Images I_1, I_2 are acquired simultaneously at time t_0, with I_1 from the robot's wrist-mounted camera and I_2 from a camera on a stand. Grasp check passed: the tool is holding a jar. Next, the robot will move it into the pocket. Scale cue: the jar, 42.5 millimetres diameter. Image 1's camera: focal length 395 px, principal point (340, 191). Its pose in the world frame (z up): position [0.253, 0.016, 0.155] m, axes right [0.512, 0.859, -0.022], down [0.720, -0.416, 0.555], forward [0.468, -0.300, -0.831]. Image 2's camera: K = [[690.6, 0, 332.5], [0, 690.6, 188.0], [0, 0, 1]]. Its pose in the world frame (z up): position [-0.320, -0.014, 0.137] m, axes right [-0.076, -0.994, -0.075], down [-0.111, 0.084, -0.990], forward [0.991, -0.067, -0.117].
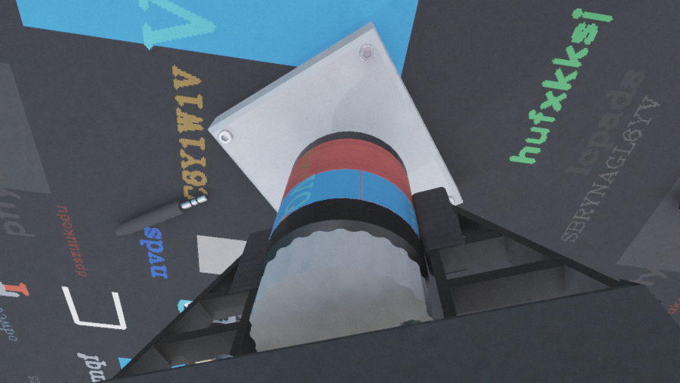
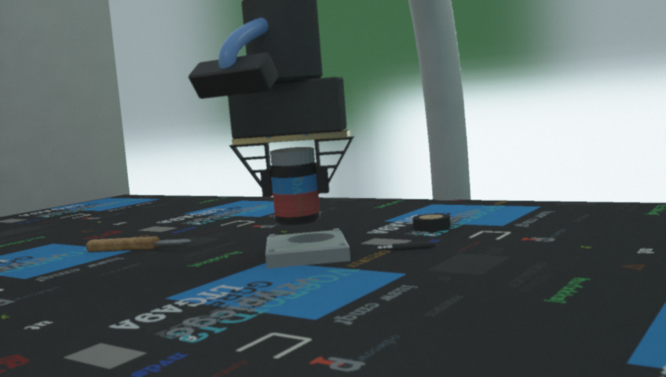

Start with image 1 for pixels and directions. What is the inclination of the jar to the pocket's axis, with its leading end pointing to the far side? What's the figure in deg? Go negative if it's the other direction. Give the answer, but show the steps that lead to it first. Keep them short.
Leading end at (349, 183)
50 mm back along its center line: (343, 281)
If it were straight, that would be at (348, 288)
The difference has a component of 6.5 px to the near side
At about 2.73 px/mm, that's 6.5 / 2.73 = 2.4 mm
Its rear end leans asin(2.4 / 50) = 3° that way, so its leading end points to the far side
=> 3

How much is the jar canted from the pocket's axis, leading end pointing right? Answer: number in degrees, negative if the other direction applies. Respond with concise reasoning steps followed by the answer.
Leading end at (349, 183)
50 mm back along its center line: (343, 281)
If it were straight, that would be at (348, 288)
The difference has a component of 4.8 px left
At about 3.89 px/mm, that's 4.8 / 3.89 = 1.2 mm
Its rear end leans asin(1.2 / 50) = 1° that way, so its leading end points right
=> 1

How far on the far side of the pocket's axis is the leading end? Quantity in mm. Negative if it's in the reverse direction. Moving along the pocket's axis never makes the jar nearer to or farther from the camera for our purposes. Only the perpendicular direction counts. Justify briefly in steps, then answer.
Image 1: leading end at (349, 183), pocket at (342, 192)
Image 2: leading end at (298, 220), pocket at (311, 237)
Let g be the gap along the axis, d the offset away from image 1's camera, and s the offset to the right in image 1
s ≈ 2.6 mm
In image 1 it looks -3.1 mm out along the axis: 0.56 g + 0.83 d - 0.01 s = -3.1
In image 2 it looks 17.2 mm out along the axis: 0.98 g + 0.16 d + 0.09 s = 17.2
Solving: g = 20.1 mm, d = -17.3 mm
=> -17.3
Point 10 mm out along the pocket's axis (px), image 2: (310, 227)
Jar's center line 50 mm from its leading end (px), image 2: (293, 167)
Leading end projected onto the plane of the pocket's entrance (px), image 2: (299, 241)
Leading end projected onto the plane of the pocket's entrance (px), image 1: (349, 157)

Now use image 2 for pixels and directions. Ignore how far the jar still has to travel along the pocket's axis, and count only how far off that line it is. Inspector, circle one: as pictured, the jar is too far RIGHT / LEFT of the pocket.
Left

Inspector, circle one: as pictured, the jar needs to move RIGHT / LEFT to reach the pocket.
Right

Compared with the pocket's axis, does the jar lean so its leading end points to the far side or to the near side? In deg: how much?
Far side, 3 deg

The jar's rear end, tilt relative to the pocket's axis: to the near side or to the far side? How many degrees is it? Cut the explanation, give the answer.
Near side, 3 deg
